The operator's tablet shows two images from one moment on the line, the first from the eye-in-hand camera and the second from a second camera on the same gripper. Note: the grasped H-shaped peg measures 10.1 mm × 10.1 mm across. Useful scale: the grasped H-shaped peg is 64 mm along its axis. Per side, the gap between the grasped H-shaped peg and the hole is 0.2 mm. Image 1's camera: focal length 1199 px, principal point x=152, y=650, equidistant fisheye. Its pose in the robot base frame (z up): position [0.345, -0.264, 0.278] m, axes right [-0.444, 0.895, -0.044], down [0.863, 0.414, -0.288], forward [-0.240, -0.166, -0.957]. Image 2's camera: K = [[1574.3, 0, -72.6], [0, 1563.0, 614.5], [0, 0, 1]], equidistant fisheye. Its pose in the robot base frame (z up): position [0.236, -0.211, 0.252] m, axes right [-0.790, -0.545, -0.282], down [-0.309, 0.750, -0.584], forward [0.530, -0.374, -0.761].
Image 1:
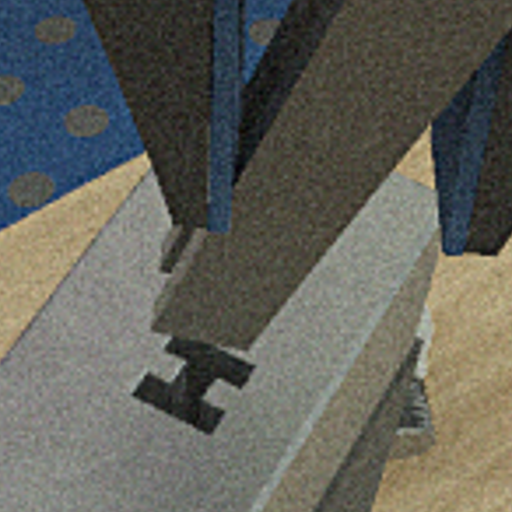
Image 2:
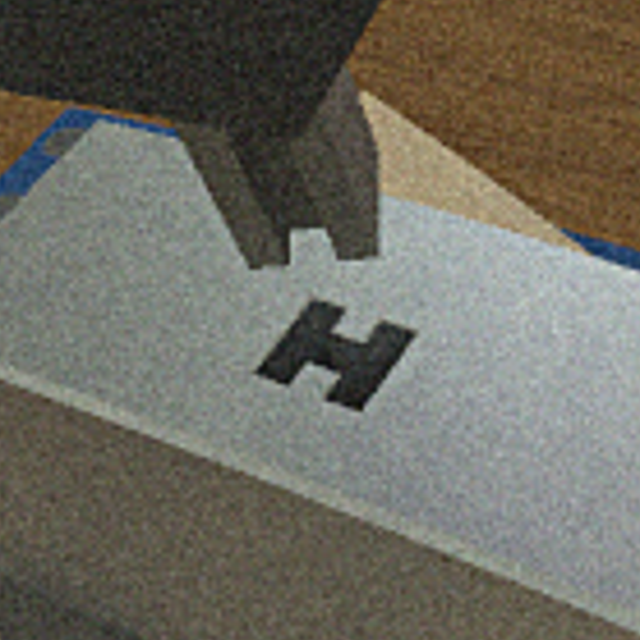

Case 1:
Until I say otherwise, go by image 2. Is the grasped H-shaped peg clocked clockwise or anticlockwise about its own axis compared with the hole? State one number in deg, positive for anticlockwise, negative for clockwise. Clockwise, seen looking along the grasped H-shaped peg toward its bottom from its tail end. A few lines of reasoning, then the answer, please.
Across its bottom, its midline runs from x=253, y=217 to x=379, y=205
Matched to the hole, that would run from x=260, y=194 to x=373, y=228
So it's rolled about 25° anticlockwise
Answer: +25
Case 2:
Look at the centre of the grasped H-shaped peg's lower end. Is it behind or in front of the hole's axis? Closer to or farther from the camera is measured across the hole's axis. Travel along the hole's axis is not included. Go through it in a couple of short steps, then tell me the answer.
Image 2: bottom at x=316, y=211, hole at x=335, y=350
Image 1: bottom at x=203, y=299, hole at x=193, y=379
Let g be the gap along the axis, d the offset away from image 2's camera, and s the offset to the right in image 2
s ≈ 0.0 mm
In image 2 it looks 11.0 mm out along the axis: 0.71 g + 0.7 d = 11.0
In image 1 it looks 1.2 mm across the axis (right is positive): -1.0 d - 0.05 s = 1.2
Solving: g = 16.7 mm, d = -1.2 mm
Answer: in front
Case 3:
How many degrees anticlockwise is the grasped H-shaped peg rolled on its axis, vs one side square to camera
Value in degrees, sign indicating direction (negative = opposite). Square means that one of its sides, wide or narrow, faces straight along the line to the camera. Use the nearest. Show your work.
Across its bottom, its midline runs from x=253, y=217 to x=379, y=205
Square to the camera, that would run from x=256, y=235 to x=375, y=186
So it's rolled about 20° clockwise
Answer: -20
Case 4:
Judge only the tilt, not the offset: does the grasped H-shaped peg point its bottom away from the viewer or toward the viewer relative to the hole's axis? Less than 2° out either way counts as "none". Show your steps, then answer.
If it were straight, the grasped H-shaped peg would be seen about 51° from end-on
It's seen about 36° from end-on
Its tail end leans 51 - 36 = 15° toward the viewer, so its bottom points away from the viewer
Answer: away
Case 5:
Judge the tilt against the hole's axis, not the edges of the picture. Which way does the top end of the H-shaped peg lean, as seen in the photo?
Left
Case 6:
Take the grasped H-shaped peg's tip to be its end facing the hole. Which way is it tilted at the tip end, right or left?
right
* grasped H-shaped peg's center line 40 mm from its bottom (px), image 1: x=346, y=80
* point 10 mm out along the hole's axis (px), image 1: x=192, y=333
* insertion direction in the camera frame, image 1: [0.04, 0.29, 0.96]
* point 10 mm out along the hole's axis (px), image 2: x=323, y=263
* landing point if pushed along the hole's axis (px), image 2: x=337, y=360
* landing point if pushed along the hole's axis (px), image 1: x=204, y=378
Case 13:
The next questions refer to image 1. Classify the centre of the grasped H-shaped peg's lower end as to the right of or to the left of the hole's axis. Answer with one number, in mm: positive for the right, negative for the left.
+1.2
